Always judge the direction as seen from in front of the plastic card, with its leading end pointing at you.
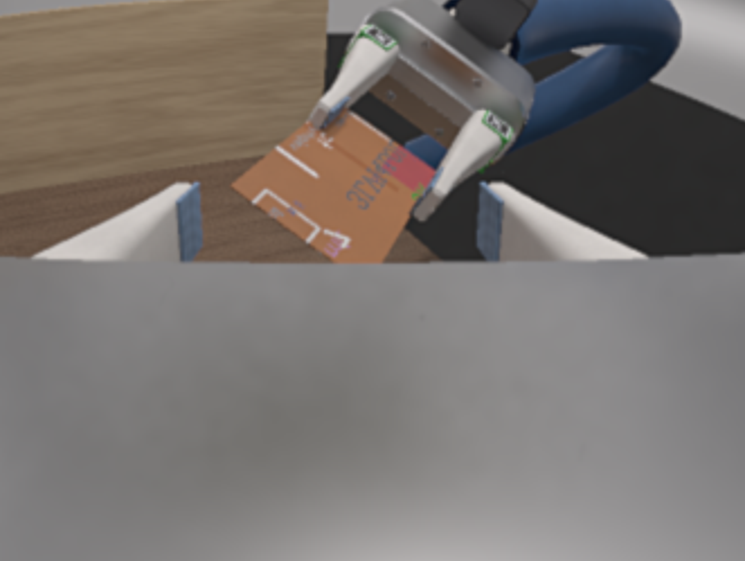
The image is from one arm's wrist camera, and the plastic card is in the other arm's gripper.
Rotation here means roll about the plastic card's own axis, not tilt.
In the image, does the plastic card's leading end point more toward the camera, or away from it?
toward
